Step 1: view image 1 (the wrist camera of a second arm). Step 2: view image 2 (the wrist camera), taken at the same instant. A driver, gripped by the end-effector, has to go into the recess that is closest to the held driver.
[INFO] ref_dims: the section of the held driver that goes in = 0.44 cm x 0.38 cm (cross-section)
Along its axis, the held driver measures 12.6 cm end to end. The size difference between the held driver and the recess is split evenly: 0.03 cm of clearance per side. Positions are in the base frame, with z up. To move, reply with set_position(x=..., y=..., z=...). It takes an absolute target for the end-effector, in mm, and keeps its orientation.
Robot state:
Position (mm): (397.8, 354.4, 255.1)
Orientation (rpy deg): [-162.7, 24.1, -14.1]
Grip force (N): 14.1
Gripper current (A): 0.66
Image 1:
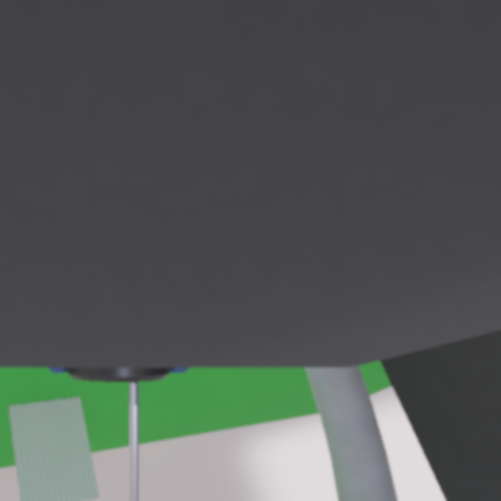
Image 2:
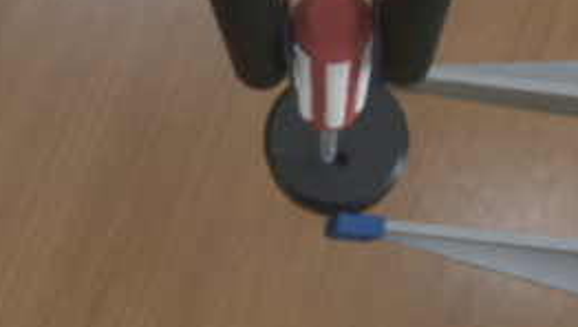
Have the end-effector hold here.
set_position(x=397.8, y=354.4, z=255.1)
